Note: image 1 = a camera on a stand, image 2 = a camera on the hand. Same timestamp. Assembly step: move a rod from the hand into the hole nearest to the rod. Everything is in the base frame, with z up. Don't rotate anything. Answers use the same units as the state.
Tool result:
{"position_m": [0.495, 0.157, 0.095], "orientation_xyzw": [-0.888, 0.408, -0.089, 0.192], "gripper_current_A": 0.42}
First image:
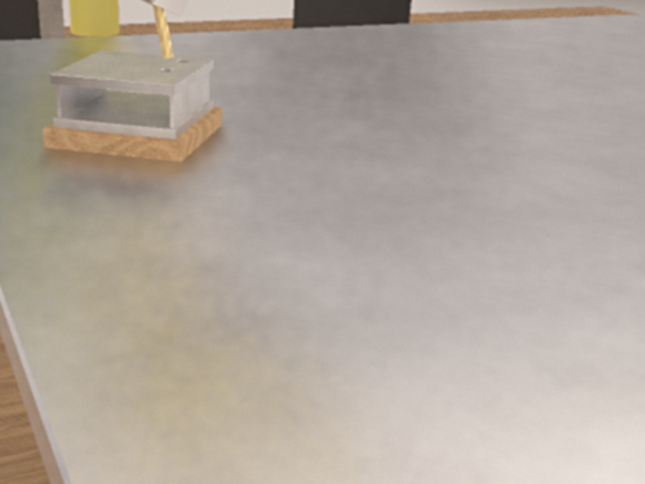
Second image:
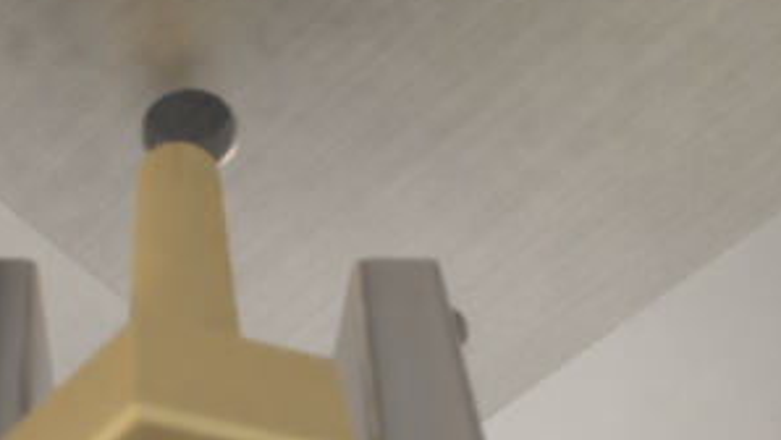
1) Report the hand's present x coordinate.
0.495 m
